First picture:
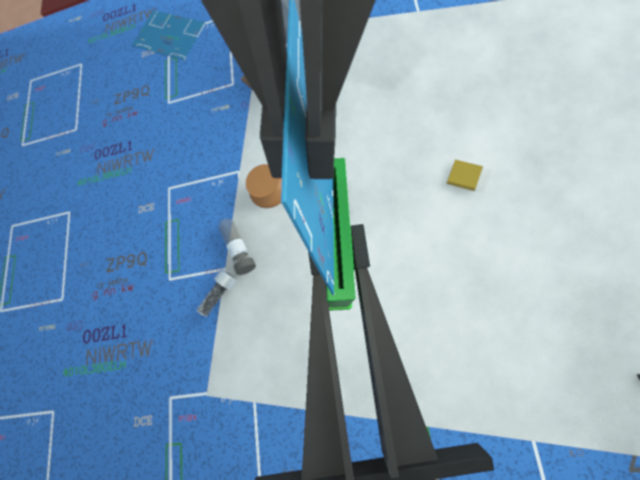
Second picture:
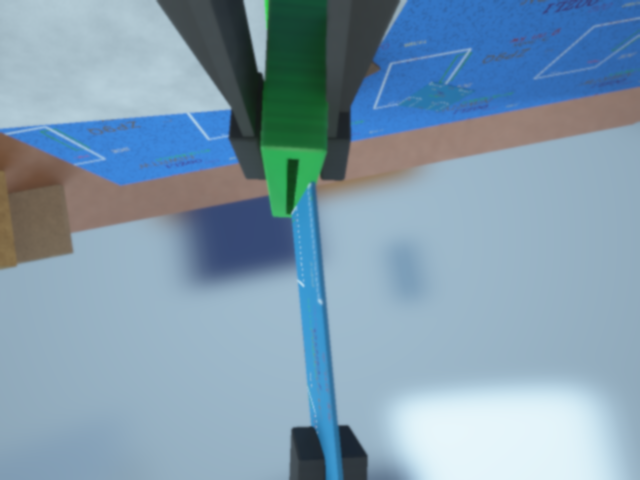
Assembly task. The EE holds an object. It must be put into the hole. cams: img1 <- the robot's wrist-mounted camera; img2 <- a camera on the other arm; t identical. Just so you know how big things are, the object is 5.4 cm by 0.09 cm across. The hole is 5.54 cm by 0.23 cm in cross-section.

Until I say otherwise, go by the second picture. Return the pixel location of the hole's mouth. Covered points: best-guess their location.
(291, 194)
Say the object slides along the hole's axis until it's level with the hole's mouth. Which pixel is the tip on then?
(300, 191)
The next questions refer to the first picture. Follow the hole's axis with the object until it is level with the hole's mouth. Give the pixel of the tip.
(332, 233)
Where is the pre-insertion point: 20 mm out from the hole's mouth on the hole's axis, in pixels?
(339, 209)
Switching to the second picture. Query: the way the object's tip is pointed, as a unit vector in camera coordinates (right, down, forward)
[-0.09, -1.00, 0.02]
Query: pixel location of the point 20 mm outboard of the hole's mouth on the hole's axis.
(288, 271)
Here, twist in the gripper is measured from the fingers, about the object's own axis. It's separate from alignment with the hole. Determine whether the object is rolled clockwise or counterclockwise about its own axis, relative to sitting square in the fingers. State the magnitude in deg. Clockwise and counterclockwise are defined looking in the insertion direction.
Counterclockwise, 2 degrees
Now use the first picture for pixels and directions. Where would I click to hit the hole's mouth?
(336, 225)
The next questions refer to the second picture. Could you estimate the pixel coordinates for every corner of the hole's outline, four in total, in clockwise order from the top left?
(287, 158), (299, 159), (293, 215), (286, 214)
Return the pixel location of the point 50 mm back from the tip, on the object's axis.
(318, 399)
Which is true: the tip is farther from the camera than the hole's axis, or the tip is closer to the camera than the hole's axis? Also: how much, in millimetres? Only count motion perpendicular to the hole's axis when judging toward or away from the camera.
Closer, 3.6 mm
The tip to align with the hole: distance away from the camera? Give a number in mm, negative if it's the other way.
3.6
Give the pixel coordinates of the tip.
(300, 201)
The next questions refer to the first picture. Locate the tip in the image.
(332, 232)
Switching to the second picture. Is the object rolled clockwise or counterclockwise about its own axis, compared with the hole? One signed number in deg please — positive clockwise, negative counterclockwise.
2
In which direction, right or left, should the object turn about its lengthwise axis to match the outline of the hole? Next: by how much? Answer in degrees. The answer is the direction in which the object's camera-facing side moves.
Left, 2 degrees
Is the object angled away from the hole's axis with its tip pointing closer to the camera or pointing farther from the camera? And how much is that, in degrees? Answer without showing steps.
Closer, 6 degrees
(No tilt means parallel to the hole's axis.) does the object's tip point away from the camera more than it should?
no
